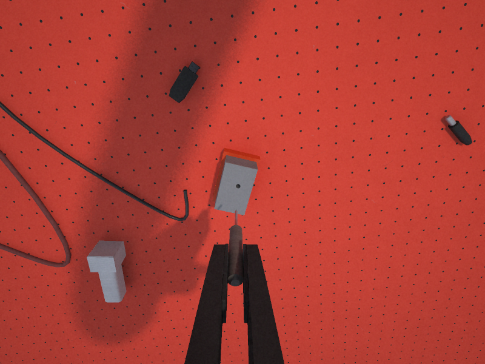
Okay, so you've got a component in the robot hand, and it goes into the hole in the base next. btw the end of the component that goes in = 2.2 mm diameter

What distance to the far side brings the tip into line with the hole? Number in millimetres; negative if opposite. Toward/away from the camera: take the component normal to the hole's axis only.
-0.3
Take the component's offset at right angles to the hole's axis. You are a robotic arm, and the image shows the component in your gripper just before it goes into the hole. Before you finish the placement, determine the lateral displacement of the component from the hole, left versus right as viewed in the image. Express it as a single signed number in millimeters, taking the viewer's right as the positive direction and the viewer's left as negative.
-1.6 mm
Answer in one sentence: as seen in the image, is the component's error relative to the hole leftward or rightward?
Its error is leftward.
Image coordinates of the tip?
(236,209)
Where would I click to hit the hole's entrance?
(238,186)
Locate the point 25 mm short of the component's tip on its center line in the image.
(236,227)
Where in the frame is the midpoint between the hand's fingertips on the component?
(235,253)
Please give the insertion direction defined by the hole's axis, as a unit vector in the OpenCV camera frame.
[-0.02, -0.42, 0.91]
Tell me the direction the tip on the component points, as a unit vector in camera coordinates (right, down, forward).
[-0.02, -0.42, 0.91]
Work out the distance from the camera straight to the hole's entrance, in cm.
25.7 cm
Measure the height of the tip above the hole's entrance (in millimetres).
43.0 mm
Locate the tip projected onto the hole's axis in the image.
(238,209)
